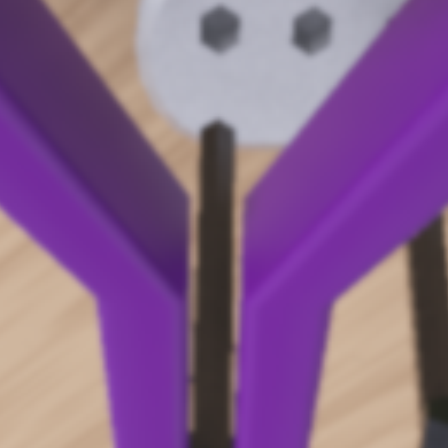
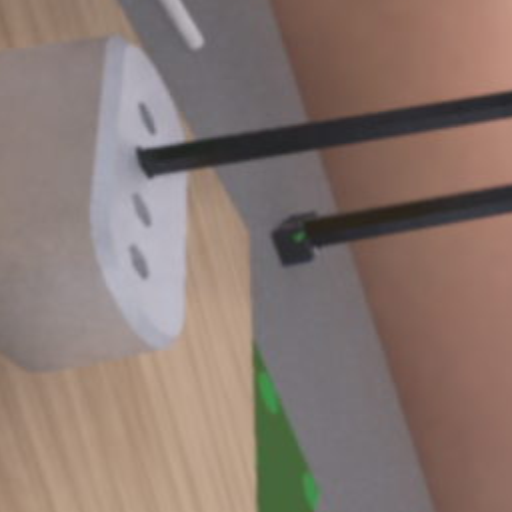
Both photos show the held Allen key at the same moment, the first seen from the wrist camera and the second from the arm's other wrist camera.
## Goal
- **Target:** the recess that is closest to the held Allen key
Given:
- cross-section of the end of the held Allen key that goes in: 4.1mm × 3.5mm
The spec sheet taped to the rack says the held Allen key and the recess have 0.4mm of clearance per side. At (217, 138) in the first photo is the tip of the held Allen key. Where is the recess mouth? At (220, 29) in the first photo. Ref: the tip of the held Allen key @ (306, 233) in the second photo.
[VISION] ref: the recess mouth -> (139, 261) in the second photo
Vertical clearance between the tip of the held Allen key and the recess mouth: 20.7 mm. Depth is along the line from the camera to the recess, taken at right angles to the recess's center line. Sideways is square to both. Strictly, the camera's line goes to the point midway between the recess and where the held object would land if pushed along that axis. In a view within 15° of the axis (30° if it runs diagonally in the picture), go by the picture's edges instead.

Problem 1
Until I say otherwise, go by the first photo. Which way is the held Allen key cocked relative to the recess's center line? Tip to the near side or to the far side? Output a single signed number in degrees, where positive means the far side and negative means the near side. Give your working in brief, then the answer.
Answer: Tip at (217, 138)
30 mm back along its center line: (213, 322)
If it were straight, that would be at (213, 321)
The difference has a component of 1.0 px to the far side
At about 10.7 px/mm, that's 1.0 / 10.7 = 0.1 mm
Its back end leans asin(0.1 / 30) = 0° that way
Answer: 0
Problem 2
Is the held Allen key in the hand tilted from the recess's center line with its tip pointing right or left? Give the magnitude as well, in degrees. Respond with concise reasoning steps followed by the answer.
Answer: Tip at (217, 138)
30 mm back along its center line: (213, 322)
If it were straight, that would be at (213, 321)
The difference has a component of 0.4 px right
At about 11.18 px/mm, that's 0.4 / 11.18 = 0.0 mm
Its back end leans asin(0.0 / 30) = 0° that way
Answer: 0°
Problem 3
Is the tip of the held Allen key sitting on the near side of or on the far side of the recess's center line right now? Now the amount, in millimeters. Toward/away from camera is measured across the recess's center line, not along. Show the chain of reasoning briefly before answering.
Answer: The first photo: tip at (217, 138), recess at (220, 29)
The second photo: tip at (306, 233), recess at (139, 261)
Let g be the gap along the axis, d the offset away from the first photo's camera, and s the offset to the right in the first photo
s ≈ 0.0 mm
In the first photo it looks 8.7 mm out along the axis: 0.41 g + 0.91 d = 8.7
In the second photo it looks 19.5 mm out along the axis: 0.94 g + 0.21 d + 0.26 s = 19.5
Solving: g = 20.7 mm, d = 0.2 mm
Answer: 0.2 mm to the far side
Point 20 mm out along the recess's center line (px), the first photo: (217, 132)
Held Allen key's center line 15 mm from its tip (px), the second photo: (422, 213)
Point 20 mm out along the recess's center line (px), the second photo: (300, 233)
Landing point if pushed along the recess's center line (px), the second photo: (139, 263)
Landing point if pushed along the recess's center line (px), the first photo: (220, 31)
